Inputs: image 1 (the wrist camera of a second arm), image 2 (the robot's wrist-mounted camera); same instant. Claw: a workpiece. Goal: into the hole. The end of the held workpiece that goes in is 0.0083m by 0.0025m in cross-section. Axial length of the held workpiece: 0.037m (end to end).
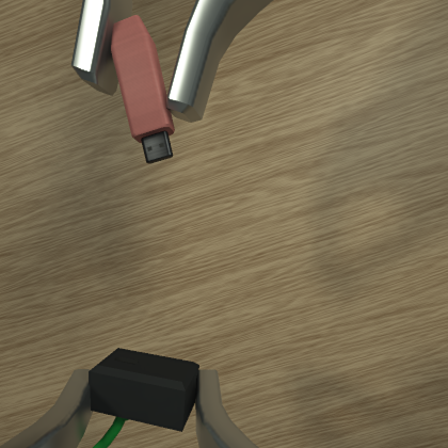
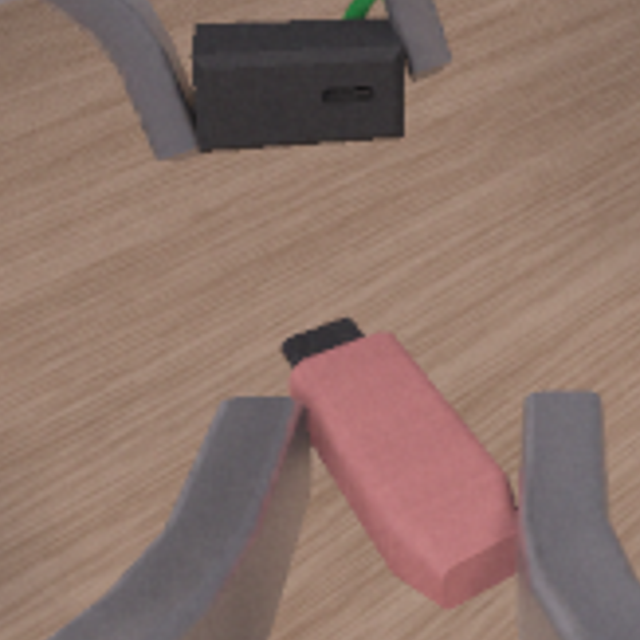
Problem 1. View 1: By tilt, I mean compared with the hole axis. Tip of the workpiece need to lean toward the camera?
No

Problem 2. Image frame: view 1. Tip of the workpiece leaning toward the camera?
Yes

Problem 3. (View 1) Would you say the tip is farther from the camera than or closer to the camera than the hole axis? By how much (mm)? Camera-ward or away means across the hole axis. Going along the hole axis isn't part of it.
closer, 4.2 mm

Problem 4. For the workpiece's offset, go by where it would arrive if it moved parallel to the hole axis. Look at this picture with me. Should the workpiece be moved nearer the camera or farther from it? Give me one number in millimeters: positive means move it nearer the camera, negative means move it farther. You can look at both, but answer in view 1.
-4.2 mm

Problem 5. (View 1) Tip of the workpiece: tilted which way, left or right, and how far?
16° to the right

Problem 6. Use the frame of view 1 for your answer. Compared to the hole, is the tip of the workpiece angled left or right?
Right.

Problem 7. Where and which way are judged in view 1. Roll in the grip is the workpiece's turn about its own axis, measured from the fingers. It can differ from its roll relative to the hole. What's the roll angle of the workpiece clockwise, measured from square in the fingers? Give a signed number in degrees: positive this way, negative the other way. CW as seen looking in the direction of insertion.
2

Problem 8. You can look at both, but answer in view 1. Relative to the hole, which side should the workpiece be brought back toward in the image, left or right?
Left

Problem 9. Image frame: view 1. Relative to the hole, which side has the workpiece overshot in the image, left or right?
Right

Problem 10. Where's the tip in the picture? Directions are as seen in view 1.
(159, 159)

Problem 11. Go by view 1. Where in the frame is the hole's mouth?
(126, 360)

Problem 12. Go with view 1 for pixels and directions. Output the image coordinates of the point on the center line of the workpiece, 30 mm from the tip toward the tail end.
(134, 51)

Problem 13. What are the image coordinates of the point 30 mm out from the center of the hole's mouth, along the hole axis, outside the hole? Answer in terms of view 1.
(129, 275)

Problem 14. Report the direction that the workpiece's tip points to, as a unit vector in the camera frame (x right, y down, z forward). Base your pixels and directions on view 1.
[0.22, 0.97, 0.10]

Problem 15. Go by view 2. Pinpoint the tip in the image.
(317, 334)

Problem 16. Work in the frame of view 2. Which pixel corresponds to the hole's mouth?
(348, 95)

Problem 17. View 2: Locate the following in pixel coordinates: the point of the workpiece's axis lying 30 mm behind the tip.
(446, 516)

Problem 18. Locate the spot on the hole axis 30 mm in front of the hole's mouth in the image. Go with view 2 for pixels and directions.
(366, 180)

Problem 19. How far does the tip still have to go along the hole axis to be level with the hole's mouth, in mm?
65.6 mm

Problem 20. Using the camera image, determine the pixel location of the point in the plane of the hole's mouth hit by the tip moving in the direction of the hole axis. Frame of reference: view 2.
(292, 95)

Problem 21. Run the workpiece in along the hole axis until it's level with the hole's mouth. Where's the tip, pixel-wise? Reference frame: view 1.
(149, 366)
